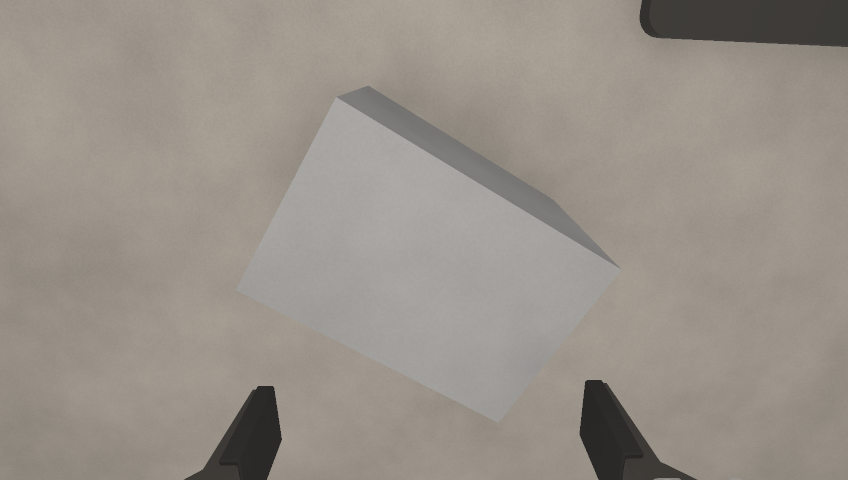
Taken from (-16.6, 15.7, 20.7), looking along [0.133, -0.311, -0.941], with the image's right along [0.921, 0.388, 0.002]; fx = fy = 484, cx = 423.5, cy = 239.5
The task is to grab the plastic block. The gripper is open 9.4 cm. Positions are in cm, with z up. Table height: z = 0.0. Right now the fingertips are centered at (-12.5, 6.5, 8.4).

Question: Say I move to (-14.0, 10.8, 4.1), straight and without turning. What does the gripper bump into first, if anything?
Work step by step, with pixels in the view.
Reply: Path of the gripper's tip: (429, 410) to (436, 227)
Height above the table: 8.4 cm to 4.1 cm
After 3.1 cm, a finger hits the plastic block at (275, 309).
Answer: The plastic block
